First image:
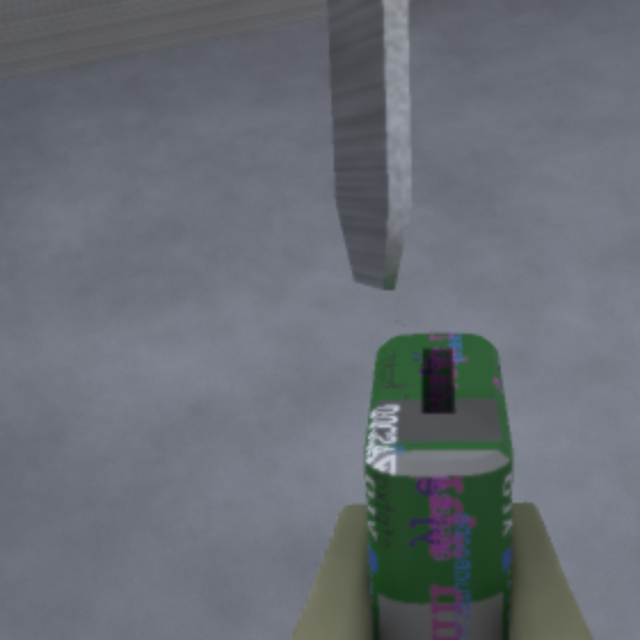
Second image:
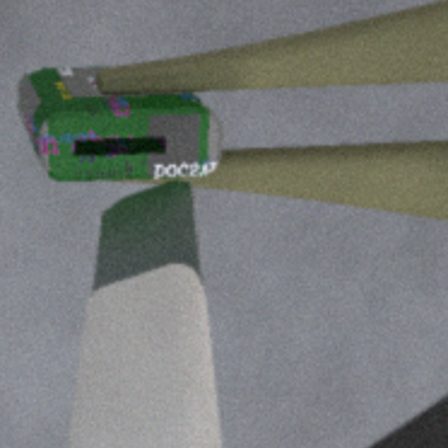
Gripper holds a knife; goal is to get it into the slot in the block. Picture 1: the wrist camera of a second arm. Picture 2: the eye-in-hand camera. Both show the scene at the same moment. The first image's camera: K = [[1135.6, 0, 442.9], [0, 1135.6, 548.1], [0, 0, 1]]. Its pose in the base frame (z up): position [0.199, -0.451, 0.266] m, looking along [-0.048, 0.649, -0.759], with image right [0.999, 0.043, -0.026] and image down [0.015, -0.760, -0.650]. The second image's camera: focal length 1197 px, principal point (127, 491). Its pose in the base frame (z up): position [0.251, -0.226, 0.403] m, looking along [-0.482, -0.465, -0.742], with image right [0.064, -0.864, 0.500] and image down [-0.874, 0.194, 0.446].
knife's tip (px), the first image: (373, 285)
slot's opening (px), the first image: (437, 378)
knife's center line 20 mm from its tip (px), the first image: (366, 74)
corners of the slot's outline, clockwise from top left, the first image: (422, 348), (452, 348), (455, 413), (421, 413)
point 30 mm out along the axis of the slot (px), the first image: (434, 87)
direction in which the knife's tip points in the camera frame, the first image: [0.01, 0.95, 0.31]
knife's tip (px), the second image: (148, 191)
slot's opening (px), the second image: (120, 146)
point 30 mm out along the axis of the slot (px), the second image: (146, 184)
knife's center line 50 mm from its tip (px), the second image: (146, 273)
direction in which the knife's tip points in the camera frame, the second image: [0.02, -0.49, 0.87]
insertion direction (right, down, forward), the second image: [-0.17, -0.49, 0.86]
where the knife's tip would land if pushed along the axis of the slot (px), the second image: (138, 176)
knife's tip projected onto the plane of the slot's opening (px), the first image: (378, 392)
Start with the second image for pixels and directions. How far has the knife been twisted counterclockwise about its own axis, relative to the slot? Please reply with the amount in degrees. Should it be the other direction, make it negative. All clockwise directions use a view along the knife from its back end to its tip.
20
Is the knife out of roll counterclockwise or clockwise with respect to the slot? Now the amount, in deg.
counterclockwise, 20°
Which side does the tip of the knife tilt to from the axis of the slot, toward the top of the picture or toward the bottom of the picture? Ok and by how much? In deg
0°
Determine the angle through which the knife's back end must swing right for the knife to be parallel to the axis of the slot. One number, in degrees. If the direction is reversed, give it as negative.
11
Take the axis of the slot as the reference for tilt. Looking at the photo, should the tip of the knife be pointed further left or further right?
It should be pointed further left.
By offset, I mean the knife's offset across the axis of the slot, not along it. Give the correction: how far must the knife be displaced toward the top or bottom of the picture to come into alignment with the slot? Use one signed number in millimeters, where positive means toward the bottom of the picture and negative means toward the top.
-6.5 mm
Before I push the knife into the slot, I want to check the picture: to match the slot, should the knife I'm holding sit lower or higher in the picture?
higher
